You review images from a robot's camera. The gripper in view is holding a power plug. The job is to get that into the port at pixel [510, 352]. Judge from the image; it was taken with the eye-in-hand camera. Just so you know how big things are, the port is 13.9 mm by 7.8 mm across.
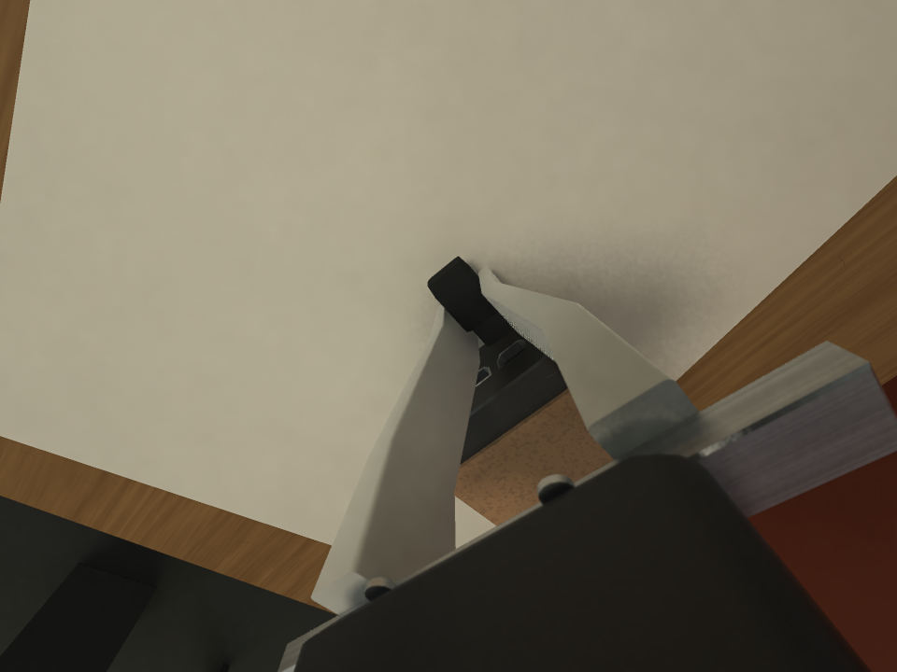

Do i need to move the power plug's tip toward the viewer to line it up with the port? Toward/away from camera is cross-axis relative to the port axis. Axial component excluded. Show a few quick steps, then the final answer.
Tip at [499, 335], port at [510, 352]
Gap along the axis ≈ 5.9 mm
Pushed straight in, it lands at [507, 343]
Its miss has a component of 9.0 px away from the viewer
Scale that way ≈ 1.1 px/mm
Offset = 9.0 / 1.1 = 8.2 mm
So: Yes
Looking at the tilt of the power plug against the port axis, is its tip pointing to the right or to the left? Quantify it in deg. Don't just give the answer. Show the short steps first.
Tip at [499, 335]
30 mm back along its center line: [457, 287]
If it were straight, that would be at [455, 290]
The difference has a component of 3.3 px to the right
At about 2.37 px/mm, that's 3.3 / 2.37 = 1.4 mm
Its rear end leans asin(1.4 / 30) = 3° that way, so its tip points to the left
So: 3° left
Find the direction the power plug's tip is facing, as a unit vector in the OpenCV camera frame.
[0.64, 0.67, 0.38]
